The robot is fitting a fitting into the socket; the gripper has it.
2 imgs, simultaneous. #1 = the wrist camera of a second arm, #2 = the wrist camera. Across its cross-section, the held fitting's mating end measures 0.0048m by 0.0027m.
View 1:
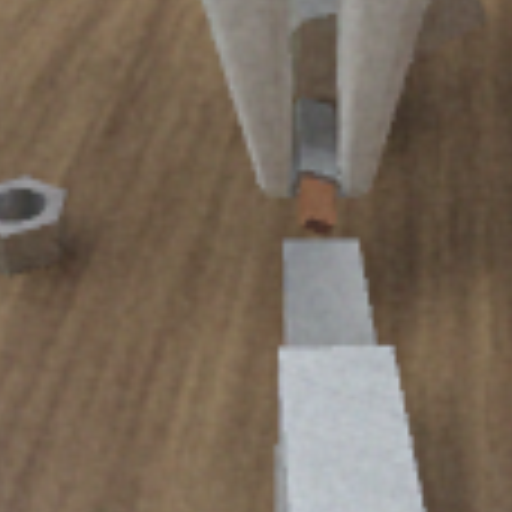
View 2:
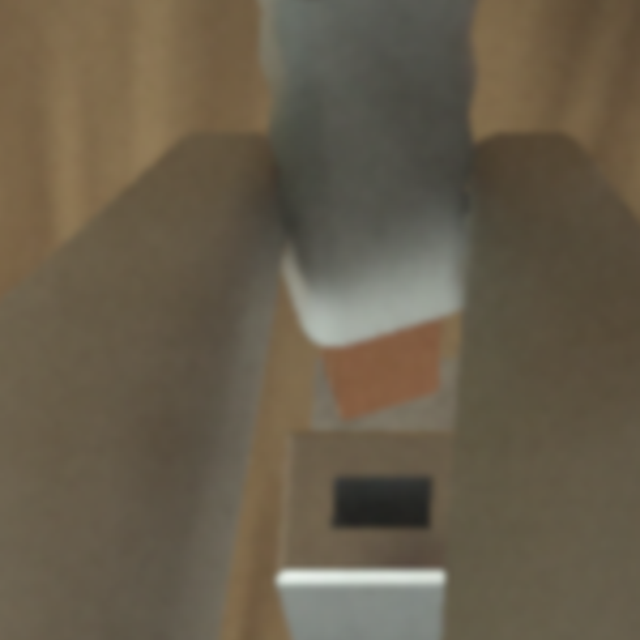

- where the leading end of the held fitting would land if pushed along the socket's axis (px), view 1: (323, 270)
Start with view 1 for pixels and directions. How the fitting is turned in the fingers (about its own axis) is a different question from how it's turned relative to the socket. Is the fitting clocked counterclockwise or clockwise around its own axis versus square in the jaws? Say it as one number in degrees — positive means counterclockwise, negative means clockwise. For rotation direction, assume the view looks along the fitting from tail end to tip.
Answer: 20
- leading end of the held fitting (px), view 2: (382, 387)
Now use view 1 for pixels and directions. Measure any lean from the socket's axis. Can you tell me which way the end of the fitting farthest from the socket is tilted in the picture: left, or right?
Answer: Right
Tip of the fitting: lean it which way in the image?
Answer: Right
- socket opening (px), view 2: (382, 501)
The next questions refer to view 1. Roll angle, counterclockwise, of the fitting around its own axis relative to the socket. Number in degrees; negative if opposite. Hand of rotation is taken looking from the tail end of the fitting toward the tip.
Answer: 20
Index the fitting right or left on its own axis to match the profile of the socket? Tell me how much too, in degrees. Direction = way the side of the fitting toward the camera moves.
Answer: 20° left
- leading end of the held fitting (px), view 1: (317, 226)
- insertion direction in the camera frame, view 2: [-0.01, 0.53, 0.85]
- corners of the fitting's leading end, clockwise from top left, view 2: (334, 379), (414, 354), (429, 395), (349, 419)
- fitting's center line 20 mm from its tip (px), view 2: (372, 160)
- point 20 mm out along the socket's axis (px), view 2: (353, 315)
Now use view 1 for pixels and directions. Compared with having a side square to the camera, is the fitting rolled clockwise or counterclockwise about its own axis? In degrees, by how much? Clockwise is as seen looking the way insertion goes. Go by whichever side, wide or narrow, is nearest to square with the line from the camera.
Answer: Hard to tell from this view: somewhere between 4° clockwise and 33° counterclockwise. A closer look or another angle would help.
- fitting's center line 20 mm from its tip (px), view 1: (314, 157)
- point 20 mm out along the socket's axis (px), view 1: (309, 186)
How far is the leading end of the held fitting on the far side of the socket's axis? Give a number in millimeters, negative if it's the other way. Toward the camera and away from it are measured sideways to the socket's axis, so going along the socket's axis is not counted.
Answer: 1.3
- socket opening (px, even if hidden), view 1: (319, 263)
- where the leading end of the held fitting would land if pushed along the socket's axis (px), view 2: (395, 480)
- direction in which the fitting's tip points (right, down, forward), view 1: [-0.05, 0.51, -0.86]
